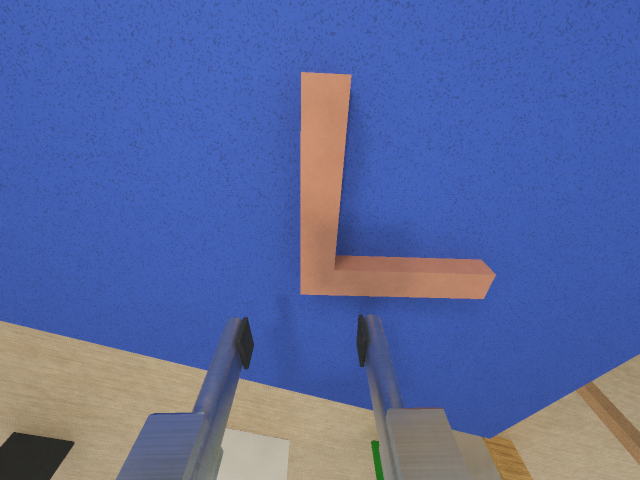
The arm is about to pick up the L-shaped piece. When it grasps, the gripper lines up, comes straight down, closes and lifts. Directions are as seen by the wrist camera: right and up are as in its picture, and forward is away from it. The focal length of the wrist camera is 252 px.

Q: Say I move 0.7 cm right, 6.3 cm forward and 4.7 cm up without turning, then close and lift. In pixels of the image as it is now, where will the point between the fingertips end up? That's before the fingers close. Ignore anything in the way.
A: (318, 243)

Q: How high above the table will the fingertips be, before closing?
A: 1.9 cm

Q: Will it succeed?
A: Yes.
